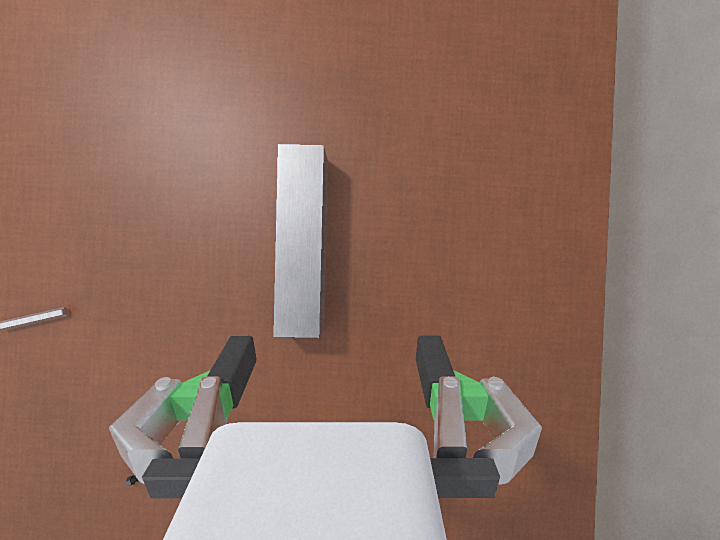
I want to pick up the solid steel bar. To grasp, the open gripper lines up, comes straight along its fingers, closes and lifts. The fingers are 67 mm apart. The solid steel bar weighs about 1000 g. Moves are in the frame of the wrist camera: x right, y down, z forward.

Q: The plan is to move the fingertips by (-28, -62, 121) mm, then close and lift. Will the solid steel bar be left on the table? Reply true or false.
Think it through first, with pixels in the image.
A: Open fingertips: (267, 231) and (354, 231)
Their height above the table: 5 mm
Way in: clear.
The fingers overlap it by 32 mm from their tips.
Width at the pads: 31 mm
Once gripped, the pads press on it head-on.
Weight: about 1000 g
Center of mass: (302, 242)
The pads can hold that.
Answer: false
